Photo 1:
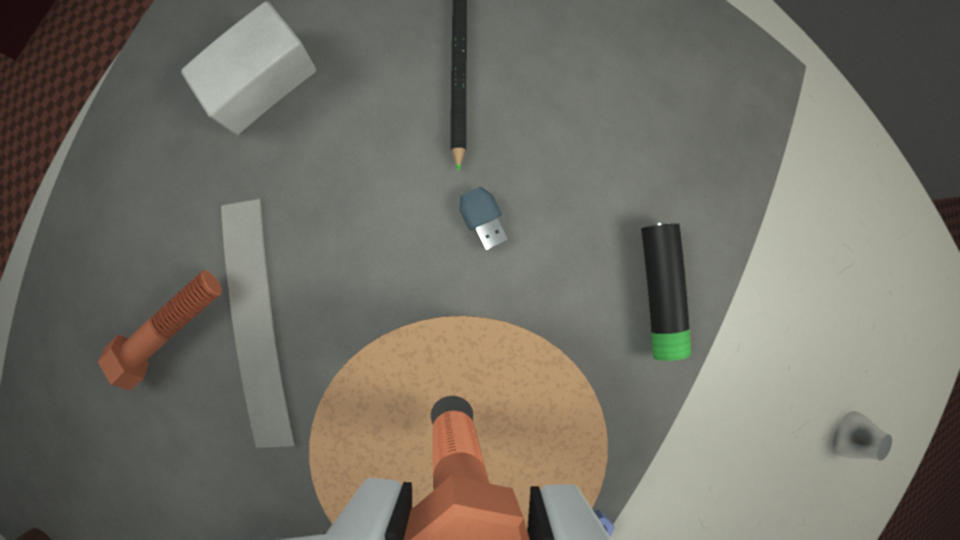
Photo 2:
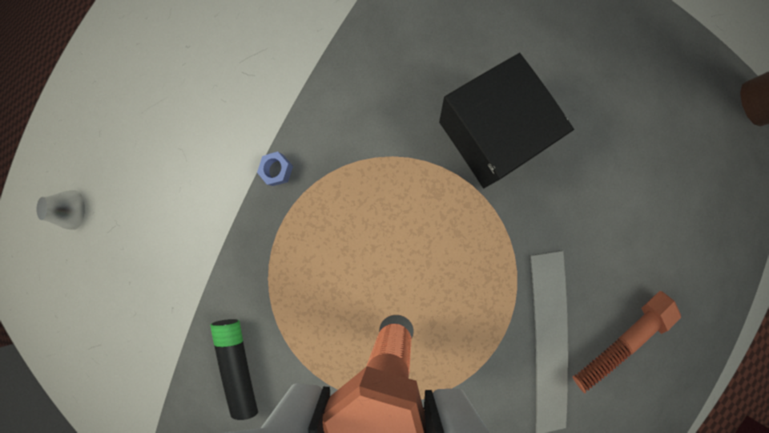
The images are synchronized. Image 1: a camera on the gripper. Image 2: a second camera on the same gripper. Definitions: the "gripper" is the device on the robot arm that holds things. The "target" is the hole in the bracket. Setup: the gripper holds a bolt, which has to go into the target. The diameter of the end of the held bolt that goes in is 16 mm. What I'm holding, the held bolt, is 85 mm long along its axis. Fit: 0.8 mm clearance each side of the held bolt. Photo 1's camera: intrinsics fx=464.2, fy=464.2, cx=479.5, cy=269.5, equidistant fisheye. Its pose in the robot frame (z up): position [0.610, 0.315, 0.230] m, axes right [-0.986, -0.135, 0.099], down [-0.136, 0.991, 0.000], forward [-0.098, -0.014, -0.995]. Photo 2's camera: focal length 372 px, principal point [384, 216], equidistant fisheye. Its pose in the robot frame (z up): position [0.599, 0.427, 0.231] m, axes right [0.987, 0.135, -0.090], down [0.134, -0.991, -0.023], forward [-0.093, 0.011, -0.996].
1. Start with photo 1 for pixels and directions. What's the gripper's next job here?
It's lined up and straight, so push it straight in.
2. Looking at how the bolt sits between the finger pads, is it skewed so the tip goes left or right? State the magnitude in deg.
5° left
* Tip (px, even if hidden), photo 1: [453, 429]
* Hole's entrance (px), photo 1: [452, 416]
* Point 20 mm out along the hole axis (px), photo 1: [454, 432]
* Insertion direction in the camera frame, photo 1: [-0.10, 0.00, 1.00]
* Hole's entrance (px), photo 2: [396, 331]
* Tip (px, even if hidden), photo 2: [394, 339]
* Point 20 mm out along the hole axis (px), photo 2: [393, 343]
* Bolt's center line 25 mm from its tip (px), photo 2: [390, 357]
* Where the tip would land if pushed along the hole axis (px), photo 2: [396, 330]
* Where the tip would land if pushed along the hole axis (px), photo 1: [452, 417]
